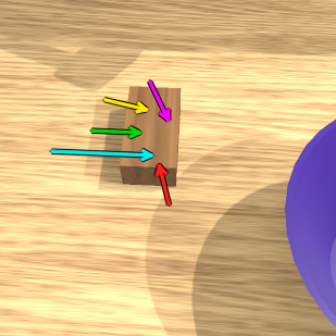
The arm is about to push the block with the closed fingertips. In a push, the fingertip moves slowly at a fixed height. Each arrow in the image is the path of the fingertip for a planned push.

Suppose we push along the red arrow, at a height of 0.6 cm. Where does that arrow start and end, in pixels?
From (168, 204) to (159, 165)

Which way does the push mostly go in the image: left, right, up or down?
up

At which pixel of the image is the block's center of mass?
(152, 135)

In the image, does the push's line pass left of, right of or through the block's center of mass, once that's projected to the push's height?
Through it

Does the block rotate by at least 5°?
No.
